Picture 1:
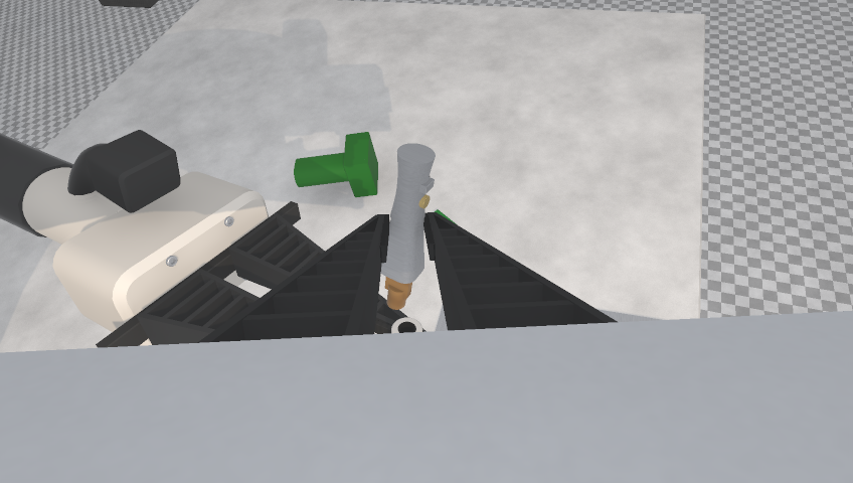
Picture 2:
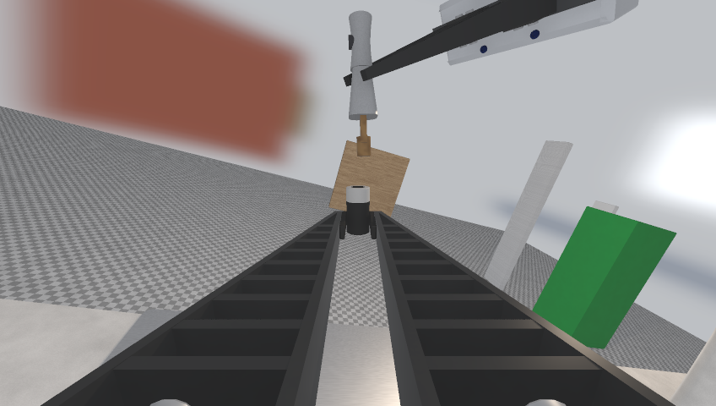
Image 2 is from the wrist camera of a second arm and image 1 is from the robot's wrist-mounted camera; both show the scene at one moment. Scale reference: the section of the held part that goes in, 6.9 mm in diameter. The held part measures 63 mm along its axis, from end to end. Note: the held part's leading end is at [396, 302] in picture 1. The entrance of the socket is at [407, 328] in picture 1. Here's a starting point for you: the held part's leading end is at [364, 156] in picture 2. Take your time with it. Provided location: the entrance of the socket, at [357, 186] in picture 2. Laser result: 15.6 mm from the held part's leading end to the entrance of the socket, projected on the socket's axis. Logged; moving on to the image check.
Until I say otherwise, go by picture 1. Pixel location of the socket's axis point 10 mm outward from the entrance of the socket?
[407, 311]

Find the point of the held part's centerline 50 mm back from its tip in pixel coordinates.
[411, 190]

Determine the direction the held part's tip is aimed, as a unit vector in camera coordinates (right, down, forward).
[-0.13, 0.75, 0.65]

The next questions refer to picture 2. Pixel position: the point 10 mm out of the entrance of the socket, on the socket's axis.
[357, 167]

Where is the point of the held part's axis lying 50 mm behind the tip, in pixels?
[361, 47]

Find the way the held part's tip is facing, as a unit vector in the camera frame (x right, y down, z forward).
[0.03, 0.99, 0.12]

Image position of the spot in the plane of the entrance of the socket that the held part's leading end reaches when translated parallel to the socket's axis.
[363, 187]

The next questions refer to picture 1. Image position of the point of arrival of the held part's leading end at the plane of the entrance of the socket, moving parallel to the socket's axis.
[396, 330]

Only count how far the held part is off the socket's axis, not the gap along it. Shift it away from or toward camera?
Away

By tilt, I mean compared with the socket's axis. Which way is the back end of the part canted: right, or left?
It's canted right.

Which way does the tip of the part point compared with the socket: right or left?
Left

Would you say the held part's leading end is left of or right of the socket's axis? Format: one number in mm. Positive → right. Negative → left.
-4.2

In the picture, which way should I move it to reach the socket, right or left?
right
